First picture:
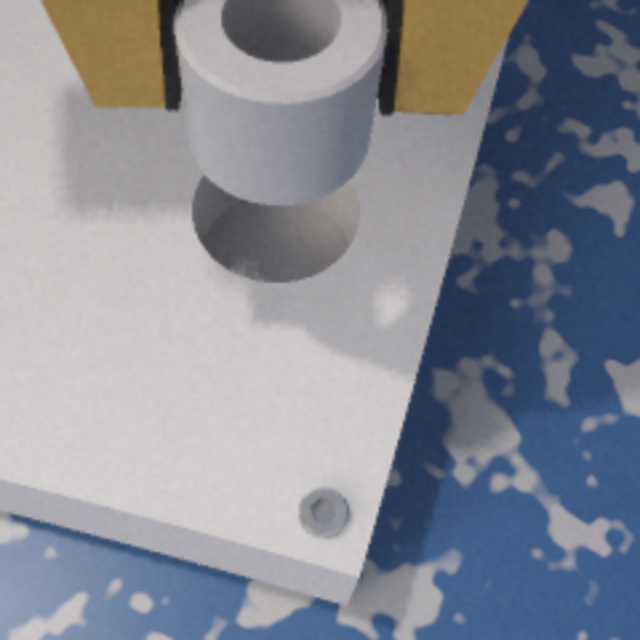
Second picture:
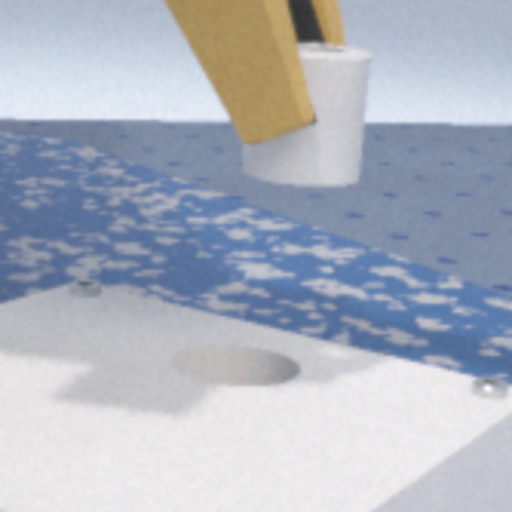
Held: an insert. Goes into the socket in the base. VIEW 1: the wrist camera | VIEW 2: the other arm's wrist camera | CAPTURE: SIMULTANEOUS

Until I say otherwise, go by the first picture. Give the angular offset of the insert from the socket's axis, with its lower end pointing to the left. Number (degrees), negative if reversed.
0
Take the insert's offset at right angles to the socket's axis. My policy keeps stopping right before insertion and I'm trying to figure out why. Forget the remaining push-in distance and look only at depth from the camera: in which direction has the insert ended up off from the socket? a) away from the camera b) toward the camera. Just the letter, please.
b
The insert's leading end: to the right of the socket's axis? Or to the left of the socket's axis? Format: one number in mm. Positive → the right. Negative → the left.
0.2
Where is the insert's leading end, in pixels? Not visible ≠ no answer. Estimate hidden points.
[279, 129]
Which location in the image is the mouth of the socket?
[275, 209]
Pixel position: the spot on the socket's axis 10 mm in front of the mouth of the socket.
[276, 166]
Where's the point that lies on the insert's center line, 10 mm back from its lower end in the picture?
[280, 67]
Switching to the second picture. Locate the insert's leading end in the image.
[300, 174]
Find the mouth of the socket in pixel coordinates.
[236, 365]
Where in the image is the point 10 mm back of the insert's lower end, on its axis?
[306, 101]
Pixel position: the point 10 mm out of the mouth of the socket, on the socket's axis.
[240, 299]
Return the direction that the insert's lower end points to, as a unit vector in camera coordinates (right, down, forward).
[-0.07, 0.94, 0.33]
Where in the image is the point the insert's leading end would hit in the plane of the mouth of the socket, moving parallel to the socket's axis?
[283, 372]
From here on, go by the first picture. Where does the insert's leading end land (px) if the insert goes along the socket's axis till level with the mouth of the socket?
[276, 263]
